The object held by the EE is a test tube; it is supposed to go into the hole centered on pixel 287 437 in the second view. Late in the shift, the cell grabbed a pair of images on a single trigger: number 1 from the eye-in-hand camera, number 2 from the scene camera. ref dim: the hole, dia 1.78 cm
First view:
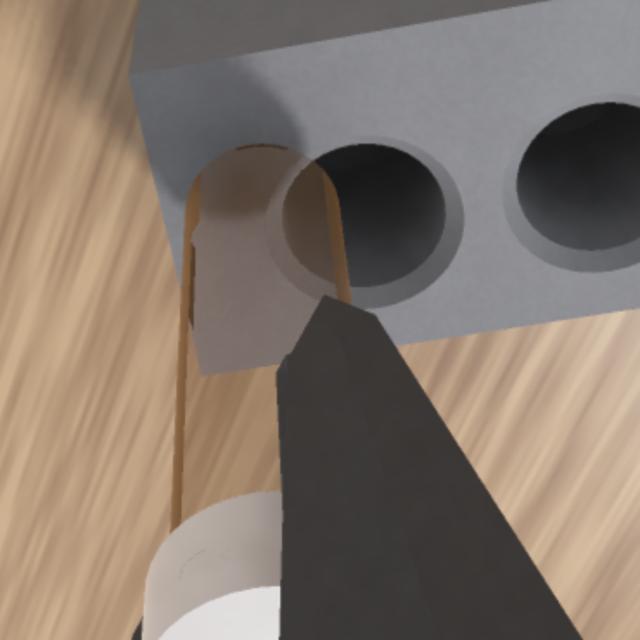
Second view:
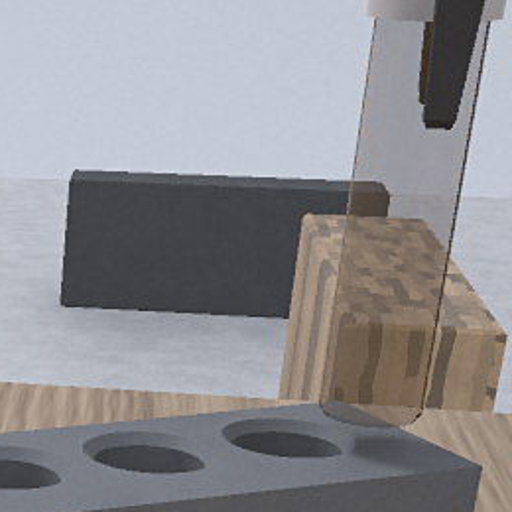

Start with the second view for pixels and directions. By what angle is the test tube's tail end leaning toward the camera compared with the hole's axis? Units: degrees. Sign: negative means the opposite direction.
1
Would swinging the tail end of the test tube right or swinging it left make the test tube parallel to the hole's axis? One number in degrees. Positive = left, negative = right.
0
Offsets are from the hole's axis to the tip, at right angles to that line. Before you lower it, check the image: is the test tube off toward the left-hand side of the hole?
No
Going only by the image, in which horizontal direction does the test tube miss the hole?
Rightward
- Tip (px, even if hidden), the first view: [261, 209]
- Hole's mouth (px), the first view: [364, 225]
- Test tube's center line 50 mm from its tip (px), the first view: [274, 512]
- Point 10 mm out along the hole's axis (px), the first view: [370, 272]
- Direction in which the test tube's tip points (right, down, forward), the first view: [0.00, -0.51, 0.86]
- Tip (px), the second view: [369, 413]
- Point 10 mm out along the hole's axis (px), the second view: [296, 377]
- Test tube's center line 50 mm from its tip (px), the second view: [421, 86]
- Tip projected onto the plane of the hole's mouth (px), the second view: [364, 444]
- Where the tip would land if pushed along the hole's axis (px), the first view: [261, 186]
